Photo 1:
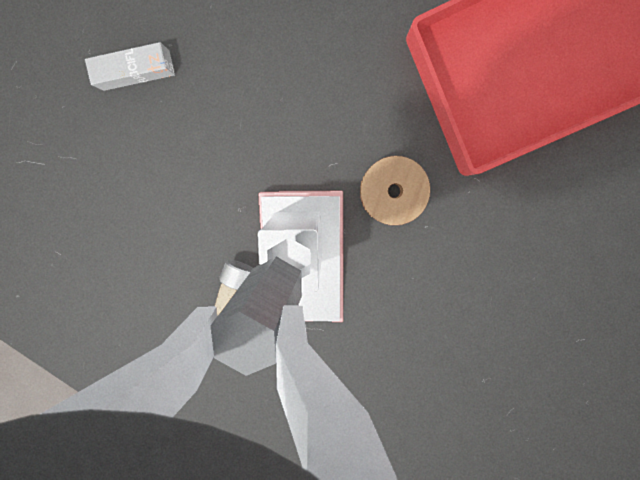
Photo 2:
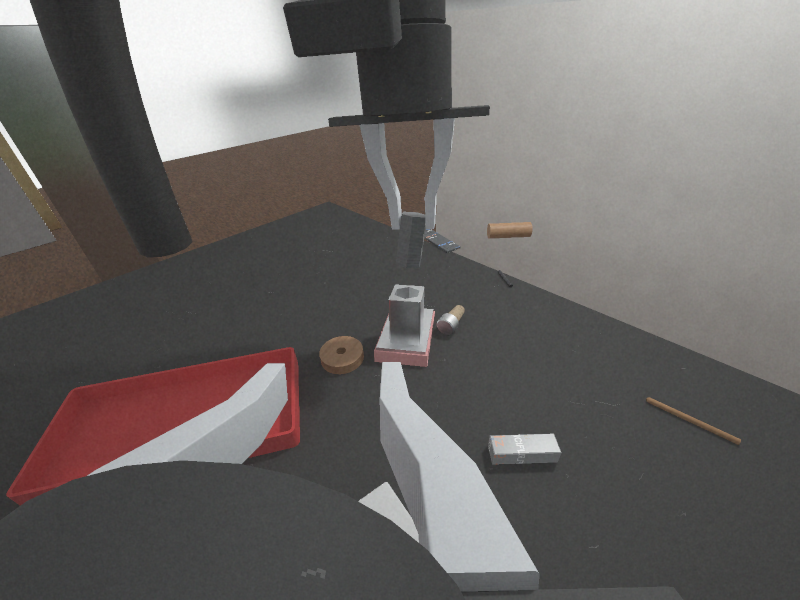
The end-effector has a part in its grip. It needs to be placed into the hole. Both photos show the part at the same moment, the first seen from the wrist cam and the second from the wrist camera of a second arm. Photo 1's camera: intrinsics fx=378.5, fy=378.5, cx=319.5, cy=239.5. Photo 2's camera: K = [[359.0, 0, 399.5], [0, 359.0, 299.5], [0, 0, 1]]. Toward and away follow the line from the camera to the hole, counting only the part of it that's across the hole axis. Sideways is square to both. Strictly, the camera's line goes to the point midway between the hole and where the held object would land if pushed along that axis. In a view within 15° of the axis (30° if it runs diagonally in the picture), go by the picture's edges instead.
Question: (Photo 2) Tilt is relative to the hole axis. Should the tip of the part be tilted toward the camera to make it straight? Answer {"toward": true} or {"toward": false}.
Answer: {"toward": false}

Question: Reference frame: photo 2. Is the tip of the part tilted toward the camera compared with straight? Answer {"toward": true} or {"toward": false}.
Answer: {"toward": true}

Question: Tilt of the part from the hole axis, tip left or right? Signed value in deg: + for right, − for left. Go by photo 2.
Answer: -7

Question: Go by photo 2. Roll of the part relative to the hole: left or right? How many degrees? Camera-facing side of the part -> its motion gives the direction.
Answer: 0°

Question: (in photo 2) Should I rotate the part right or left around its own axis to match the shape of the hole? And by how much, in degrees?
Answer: 0°

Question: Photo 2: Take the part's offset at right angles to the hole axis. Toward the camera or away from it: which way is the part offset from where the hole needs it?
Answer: Toward

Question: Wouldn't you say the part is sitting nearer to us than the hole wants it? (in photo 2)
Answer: Yes
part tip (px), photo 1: (277, 282)
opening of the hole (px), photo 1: (288, 261)
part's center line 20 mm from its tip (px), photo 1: (264, 306)
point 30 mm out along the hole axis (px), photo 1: (280, 284)
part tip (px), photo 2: (408, 263)
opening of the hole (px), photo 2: (407, 292)
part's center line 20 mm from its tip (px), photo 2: (411, 242)
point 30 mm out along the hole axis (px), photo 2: (407, 262)
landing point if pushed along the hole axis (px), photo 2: (408, 293)
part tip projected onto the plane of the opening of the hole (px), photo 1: (286, 260)
